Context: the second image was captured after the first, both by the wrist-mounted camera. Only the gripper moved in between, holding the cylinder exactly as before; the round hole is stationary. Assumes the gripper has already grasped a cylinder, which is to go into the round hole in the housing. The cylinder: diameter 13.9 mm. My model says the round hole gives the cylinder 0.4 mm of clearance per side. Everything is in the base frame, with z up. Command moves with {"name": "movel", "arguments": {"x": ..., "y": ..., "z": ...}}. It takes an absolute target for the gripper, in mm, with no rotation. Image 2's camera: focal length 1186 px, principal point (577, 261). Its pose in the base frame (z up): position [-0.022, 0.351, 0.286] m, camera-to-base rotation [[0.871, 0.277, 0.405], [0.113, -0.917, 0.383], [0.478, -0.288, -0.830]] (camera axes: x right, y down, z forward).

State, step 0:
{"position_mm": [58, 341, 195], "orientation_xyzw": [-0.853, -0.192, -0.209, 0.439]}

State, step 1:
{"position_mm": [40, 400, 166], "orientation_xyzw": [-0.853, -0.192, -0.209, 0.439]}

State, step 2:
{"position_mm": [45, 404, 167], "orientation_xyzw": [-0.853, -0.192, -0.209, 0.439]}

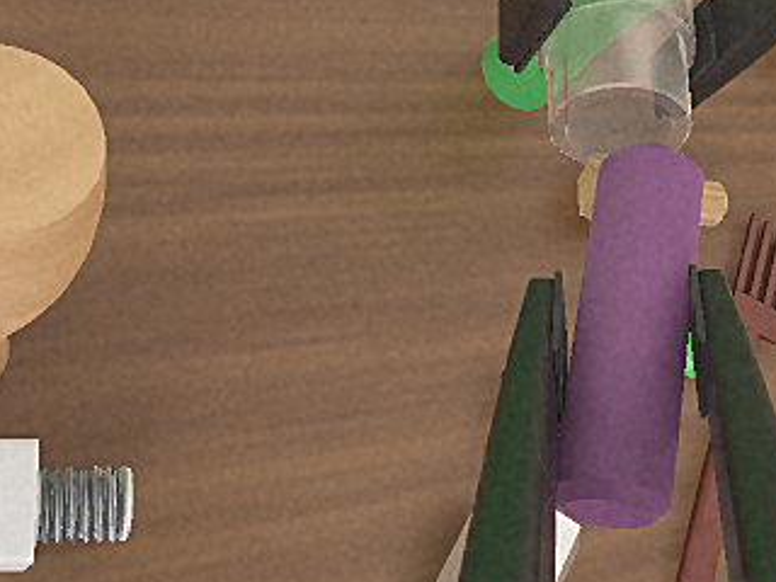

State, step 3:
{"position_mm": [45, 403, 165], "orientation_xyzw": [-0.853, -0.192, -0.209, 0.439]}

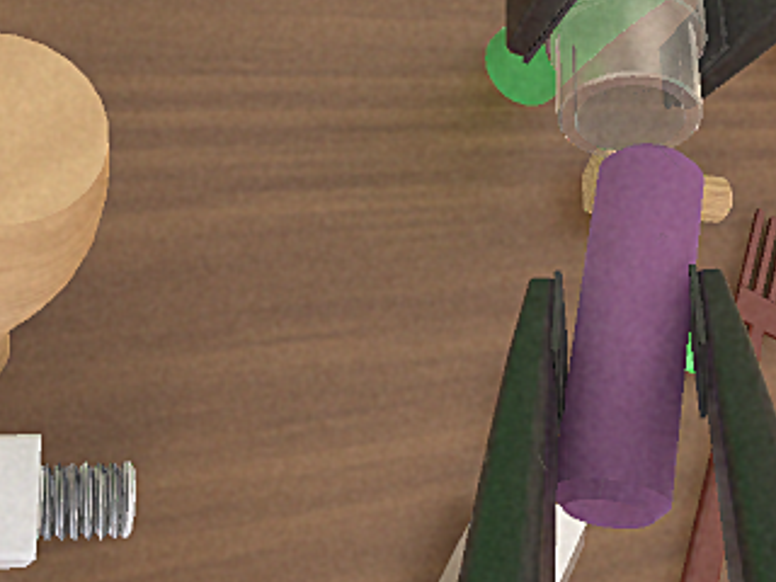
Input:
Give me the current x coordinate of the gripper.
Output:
45 mm
